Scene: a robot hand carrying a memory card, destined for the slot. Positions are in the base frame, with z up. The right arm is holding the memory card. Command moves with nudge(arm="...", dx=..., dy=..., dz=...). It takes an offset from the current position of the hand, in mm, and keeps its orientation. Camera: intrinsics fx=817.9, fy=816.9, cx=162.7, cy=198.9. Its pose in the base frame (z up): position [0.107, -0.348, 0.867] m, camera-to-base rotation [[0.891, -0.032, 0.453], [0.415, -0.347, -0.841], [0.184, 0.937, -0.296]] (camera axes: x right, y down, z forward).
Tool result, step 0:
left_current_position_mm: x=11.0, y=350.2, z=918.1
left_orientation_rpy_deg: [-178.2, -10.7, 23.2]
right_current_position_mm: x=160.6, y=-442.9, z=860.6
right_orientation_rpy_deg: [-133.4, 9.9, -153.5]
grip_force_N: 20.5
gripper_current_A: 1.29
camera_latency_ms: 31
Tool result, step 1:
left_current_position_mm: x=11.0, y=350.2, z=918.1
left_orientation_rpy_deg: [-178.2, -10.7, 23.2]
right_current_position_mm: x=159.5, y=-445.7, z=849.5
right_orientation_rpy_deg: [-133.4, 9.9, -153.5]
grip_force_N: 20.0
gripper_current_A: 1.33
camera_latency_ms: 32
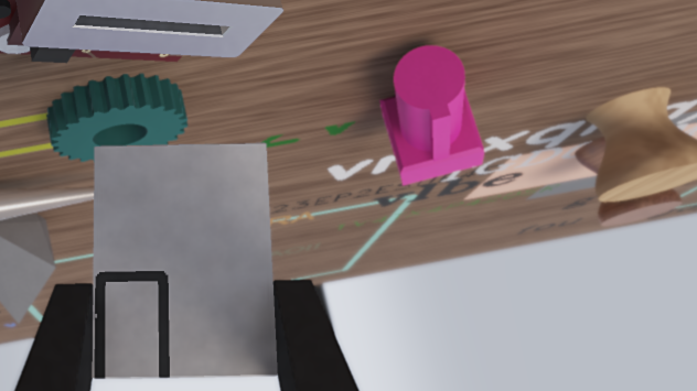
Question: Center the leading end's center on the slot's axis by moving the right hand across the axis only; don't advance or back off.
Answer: nudge(arm="right", dx=0.1, dy=0.0, dz=0.0)
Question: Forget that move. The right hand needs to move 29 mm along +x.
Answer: nudge(arm="right", dx=29.0, dy=0.0, dz=0.0)
